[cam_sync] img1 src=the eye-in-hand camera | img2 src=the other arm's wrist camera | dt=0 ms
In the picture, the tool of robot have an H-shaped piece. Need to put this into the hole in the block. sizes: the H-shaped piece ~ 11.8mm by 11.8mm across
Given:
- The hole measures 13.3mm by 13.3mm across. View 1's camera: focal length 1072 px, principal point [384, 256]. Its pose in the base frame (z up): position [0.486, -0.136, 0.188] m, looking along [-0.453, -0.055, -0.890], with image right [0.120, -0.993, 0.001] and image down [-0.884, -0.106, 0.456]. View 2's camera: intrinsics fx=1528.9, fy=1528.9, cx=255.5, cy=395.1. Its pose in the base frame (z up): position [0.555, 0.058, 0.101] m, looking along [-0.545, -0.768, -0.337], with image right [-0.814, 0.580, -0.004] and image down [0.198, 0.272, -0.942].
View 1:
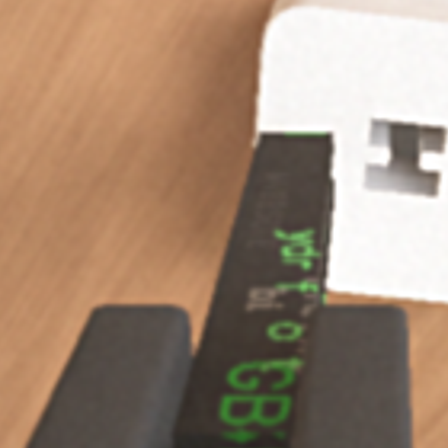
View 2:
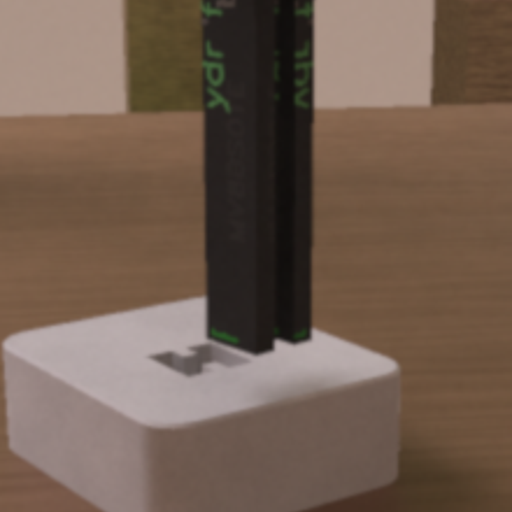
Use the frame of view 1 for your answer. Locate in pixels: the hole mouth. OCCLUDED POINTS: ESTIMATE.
[405, 158]
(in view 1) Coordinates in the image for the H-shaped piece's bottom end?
[298, 165]
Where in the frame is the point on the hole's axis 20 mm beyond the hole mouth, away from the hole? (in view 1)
[407, 208]
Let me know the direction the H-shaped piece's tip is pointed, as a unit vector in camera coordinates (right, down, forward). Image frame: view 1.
[0.00, -0.46, 0.89]
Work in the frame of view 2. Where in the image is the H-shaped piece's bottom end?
[258, 339]
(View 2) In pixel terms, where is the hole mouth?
[199, 359]
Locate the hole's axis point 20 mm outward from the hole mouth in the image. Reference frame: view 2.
[197, 244]
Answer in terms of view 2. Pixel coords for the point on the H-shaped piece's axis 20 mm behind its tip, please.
[258, 216]
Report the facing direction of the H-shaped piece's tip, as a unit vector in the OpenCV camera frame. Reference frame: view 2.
[0.00, 0.94, 0.34]
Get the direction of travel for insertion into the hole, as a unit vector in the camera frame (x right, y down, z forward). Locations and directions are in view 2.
[0.00, 0.94, 0.34]
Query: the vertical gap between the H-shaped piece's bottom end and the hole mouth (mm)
8 mm
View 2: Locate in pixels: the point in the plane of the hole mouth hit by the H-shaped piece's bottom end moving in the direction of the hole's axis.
[259, 386]
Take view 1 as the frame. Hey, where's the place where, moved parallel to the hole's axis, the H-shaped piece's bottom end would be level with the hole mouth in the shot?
[302, 147]
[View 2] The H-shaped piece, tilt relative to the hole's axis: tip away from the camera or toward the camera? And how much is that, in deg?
0 degrees
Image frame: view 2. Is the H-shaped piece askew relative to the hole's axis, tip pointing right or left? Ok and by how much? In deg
0 degrees
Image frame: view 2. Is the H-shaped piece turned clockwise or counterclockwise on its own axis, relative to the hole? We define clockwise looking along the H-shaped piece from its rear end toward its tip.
counterclockwise
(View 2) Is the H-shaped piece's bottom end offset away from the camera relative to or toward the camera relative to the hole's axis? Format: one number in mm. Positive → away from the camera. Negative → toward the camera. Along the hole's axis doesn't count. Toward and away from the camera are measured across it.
-14
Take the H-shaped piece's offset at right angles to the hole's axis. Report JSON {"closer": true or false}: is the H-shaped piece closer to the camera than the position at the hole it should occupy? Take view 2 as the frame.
{"closer": true}
